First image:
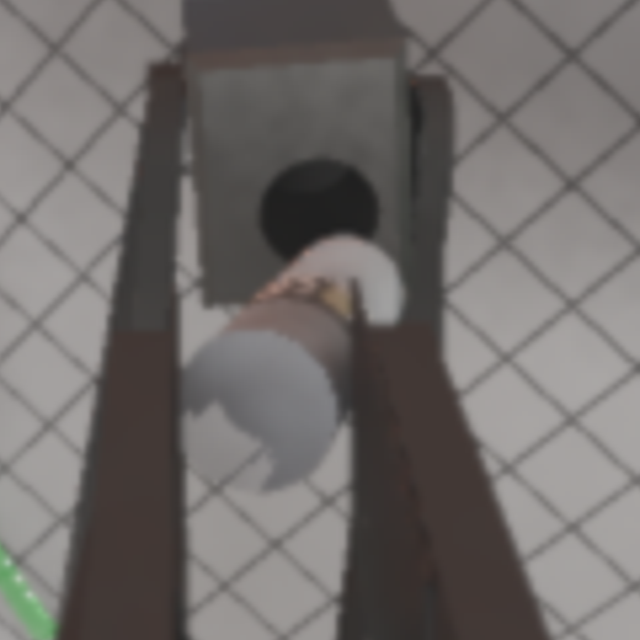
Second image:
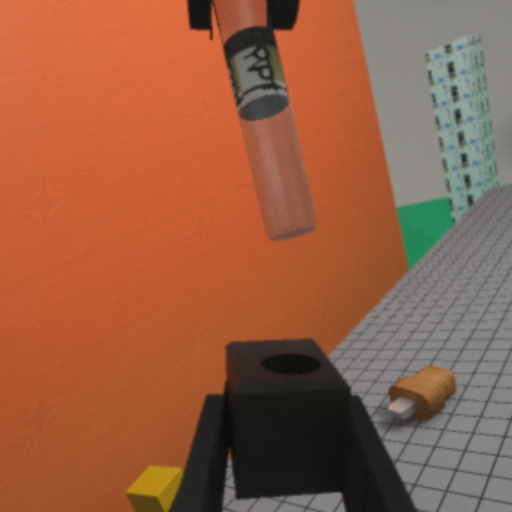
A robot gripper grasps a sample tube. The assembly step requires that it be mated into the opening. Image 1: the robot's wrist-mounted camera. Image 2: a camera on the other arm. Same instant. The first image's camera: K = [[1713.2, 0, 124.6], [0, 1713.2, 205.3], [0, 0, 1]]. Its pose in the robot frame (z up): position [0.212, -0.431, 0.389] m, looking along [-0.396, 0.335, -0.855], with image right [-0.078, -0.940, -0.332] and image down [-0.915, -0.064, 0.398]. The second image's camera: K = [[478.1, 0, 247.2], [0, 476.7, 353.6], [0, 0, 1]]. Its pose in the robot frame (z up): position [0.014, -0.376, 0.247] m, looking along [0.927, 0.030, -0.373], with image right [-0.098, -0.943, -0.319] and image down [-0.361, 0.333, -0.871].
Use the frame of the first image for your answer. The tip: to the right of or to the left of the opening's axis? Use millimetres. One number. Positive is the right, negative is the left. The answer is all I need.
1
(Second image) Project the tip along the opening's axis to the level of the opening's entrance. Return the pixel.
[290, 358]
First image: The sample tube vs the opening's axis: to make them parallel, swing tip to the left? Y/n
Yes
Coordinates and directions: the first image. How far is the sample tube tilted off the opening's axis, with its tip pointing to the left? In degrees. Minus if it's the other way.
-8
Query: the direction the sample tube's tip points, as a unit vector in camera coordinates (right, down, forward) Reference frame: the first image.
[0.24, -0.10, 0.97]
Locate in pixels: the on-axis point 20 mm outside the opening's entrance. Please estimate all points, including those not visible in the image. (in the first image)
[333, 279]
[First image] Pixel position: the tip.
[345, 293]
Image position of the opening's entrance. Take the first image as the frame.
[319, 214]
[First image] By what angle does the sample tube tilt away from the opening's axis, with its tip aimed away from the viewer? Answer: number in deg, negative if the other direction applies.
18
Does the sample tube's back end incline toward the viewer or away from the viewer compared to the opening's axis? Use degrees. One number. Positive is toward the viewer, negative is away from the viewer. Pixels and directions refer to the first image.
18
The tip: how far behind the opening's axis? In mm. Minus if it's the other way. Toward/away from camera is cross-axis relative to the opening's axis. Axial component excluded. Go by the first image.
-4
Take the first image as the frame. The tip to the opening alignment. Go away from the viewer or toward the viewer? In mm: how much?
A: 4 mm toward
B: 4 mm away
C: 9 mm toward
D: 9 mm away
B
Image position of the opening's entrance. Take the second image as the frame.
[291, 363]
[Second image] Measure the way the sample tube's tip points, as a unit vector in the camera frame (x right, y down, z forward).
[0.23, 0.97, 0.07]
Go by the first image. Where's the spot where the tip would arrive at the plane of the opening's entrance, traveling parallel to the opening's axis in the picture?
[320, 187]
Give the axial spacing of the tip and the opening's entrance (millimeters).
32
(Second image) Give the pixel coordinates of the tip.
[292, 234]
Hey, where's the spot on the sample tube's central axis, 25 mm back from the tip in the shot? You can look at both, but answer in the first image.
[315, 332]
